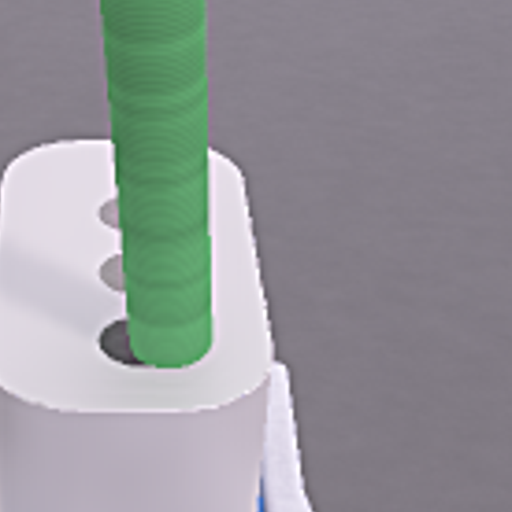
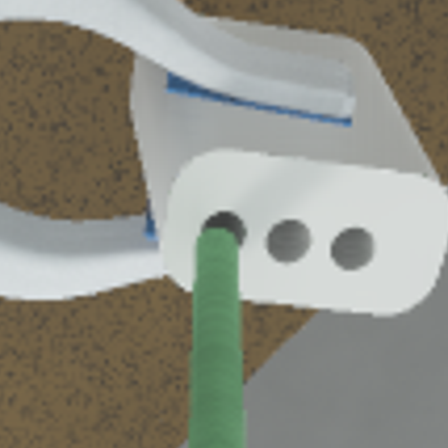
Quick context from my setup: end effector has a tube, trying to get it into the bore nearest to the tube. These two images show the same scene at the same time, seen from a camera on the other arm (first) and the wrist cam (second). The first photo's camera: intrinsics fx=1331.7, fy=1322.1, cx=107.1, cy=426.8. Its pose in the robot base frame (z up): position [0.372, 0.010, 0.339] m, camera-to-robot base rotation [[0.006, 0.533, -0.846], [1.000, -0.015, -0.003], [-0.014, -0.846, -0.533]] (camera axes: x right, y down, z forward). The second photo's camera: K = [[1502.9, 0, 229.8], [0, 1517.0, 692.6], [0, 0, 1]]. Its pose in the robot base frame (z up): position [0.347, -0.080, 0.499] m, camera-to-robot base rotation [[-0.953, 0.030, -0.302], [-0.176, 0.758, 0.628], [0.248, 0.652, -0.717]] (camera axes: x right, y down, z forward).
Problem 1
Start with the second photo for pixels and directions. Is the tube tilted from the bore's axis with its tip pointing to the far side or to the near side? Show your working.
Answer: If it were straight, the tube would be seen about 27° from end-on
It's seen about 20° from end-on
Its tail end leans 27 - 20 = 7° to the near side, so its tip points to the far side
So: Far side
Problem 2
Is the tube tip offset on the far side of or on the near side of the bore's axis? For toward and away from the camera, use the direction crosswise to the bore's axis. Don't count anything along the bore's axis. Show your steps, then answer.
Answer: The second photo: tip at (216, 249), bore at (223, 233)
The first photo: tip at (171, 339), bore at (143, 341)
Let g be the gap along the axis, d the offset away from the second photo's camera, and s the offset to the right in the second photo
s ≈ -1.6 mm
In the second photo it looks 1.8 mm out along the axis: 0.44 g + 0.9 d + 0.01 s = 1.8
In the first photo it looks 0.2 mm out along the axis: 0.82 g + 0.26 d + 0.51 s = 0.2
Solving: g = 0.7 mm, d = 1.7 mm
So: Far side
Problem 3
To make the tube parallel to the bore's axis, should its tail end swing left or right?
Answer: Right
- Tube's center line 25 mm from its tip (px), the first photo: (156, 68)
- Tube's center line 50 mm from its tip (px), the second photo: (216, 389)
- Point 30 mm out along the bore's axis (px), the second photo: (250, 330)
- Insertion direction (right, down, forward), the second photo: [-0.13, -0.66, 0.74]
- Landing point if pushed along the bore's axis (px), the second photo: (215, 247)
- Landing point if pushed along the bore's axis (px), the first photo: (170, 346)
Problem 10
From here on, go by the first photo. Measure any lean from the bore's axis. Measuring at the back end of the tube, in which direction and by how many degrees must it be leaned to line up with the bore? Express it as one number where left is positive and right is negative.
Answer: -4°
